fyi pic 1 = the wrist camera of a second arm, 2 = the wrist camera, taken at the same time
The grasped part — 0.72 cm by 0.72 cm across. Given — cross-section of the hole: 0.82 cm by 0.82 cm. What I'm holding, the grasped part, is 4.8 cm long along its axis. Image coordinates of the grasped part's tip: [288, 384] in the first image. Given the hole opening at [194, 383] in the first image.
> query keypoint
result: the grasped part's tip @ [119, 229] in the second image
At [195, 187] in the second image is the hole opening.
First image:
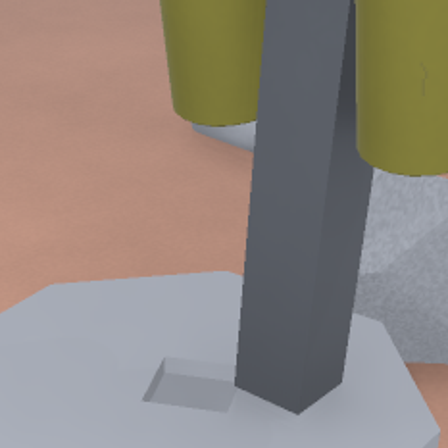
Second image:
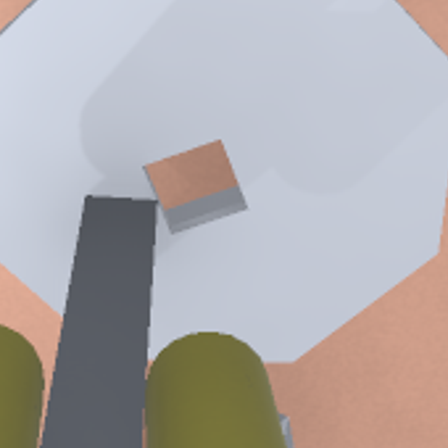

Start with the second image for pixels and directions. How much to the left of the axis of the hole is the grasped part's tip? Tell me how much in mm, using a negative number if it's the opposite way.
7.6

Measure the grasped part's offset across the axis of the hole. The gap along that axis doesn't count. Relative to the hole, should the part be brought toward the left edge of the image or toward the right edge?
It should be brought toward the right edge.

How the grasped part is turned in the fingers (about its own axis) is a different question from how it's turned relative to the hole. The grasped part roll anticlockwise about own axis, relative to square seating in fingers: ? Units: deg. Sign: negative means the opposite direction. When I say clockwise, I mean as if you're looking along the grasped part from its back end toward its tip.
0.0

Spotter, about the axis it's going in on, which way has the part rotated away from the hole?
Clockwise

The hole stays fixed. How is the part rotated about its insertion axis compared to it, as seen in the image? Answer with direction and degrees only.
clockwise 24.2 degrees

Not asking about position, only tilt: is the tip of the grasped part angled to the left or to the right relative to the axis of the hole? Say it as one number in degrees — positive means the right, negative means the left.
2.2

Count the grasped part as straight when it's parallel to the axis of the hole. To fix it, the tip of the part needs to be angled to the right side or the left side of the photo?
It needs to be angled to the left side.

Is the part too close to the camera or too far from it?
Too far

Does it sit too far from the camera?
Yes.
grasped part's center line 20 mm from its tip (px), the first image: [311, 182]
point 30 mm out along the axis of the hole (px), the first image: [197, 64]
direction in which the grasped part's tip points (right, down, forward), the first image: [0.01, 0.78, 0.62]
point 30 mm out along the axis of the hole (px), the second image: [210, 365]
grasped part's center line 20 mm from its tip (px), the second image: [106, 345]
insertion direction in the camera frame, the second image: [0.03, -0.41, 0.91]
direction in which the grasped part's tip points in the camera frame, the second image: [0.07, -0.42, 0.90]
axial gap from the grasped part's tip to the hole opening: 0.4 mm
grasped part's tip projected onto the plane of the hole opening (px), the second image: [119, 227]
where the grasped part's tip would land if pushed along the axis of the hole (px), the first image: [288, 387]

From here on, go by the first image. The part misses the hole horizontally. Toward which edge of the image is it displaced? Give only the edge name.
right
